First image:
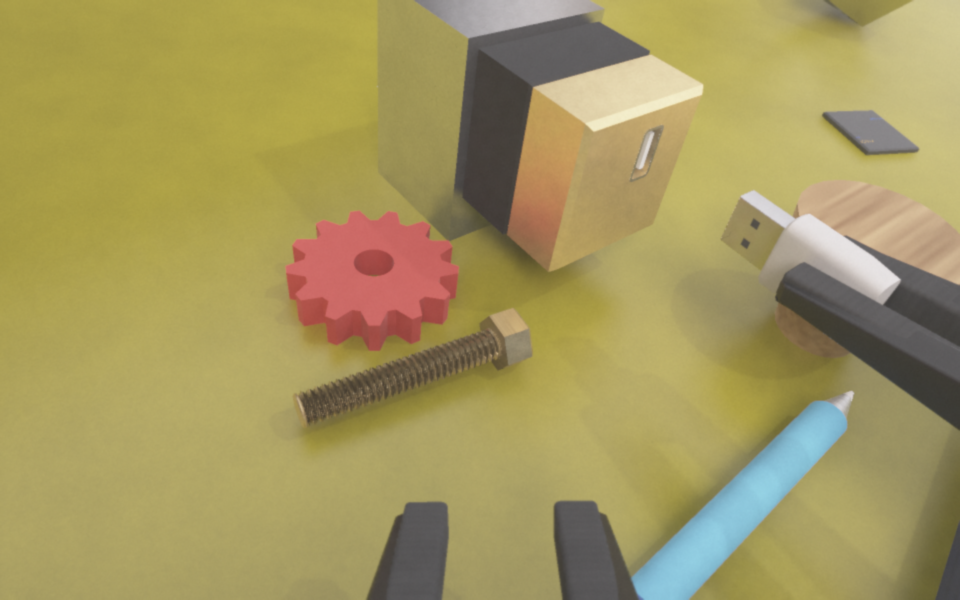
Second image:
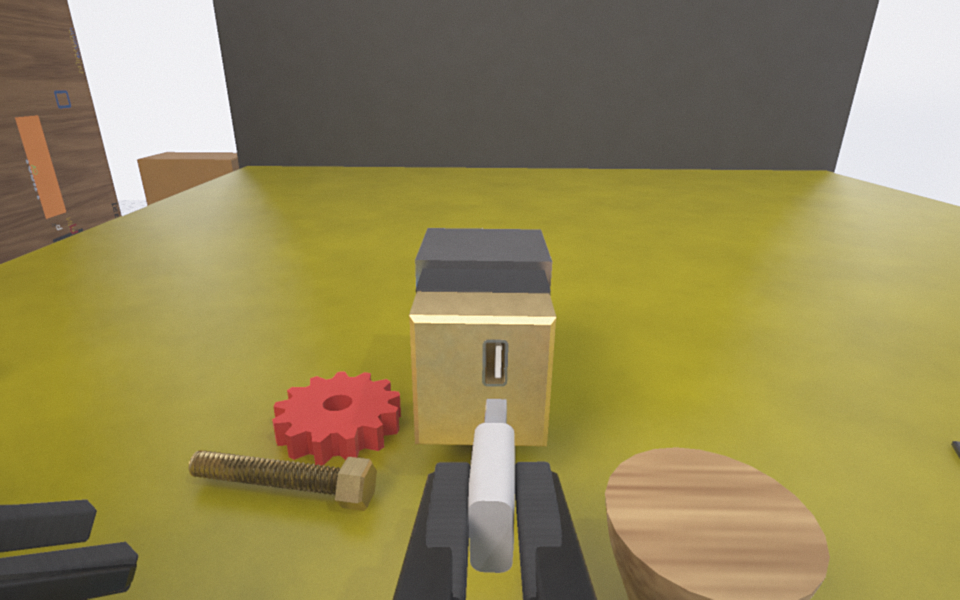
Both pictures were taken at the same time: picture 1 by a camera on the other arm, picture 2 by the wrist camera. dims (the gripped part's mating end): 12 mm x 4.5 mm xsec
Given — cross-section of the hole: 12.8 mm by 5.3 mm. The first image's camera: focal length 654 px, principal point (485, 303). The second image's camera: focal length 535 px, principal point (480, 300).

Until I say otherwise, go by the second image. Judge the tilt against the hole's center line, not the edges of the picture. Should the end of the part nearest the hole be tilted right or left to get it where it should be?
left
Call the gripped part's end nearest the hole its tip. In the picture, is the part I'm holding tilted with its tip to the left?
No
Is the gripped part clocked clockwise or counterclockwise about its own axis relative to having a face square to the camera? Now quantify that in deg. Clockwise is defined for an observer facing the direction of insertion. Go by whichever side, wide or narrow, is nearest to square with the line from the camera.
Counterclockwise, 2.9°
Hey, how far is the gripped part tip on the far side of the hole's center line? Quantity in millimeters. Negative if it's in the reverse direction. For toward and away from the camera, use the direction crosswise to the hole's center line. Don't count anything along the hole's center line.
0
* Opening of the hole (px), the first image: (646, 154)
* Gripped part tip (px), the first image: (736, 215)
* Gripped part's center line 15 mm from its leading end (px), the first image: (793, 257)
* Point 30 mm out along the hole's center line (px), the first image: (750, 225)
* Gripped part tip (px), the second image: (496, 421)
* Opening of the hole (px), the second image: (495, 363)
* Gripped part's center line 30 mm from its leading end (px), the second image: (491, 525)
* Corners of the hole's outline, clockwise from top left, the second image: (485, 342), (505, 342), (504, 384), (484, 383)
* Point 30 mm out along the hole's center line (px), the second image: (496, 432)
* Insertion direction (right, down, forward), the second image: [0.01, -0.38, 0.92]
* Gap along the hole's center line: 26 mm
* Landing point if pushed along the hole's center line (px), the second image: (495, 363)
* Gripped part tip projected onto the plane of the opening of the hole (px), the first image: (646, 154)
